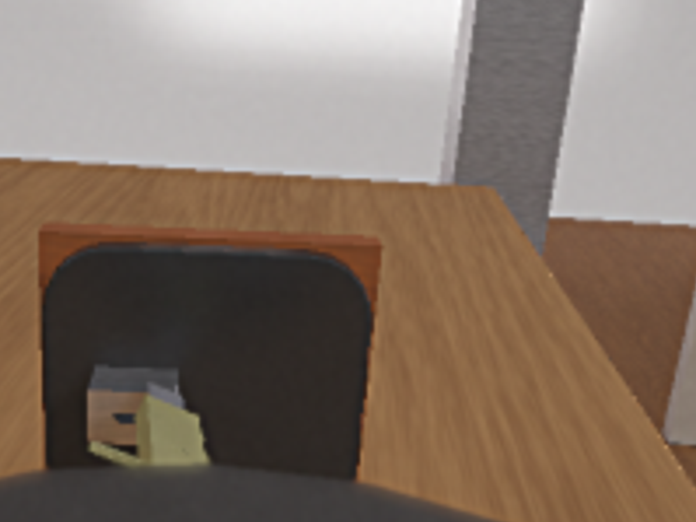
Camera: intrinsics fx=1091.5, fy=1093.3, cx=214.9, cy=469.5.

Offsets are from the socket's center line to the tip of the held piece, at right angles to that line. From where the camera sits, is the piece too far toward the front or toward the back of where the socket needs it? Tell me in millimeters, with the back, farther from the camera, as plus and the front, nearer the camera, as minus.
-6 mm
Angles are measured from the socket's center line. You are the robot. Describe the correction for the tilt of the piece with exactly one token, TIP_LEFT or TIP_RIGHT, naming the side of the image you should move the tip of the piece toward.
TIP_RIGHT
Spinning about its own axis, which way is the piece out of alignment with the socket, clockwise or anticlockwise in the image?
It's out clockwise.
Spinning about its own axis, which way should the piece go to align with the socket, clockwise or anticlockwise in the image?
It should go anticlockwise.
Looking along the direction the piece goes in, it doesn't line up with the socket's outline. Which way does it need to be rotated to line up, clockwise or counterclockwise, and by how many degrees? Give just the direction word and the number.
counterclockwise 24
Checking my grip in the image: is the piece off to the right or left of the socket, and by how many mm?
Right, 5 mm
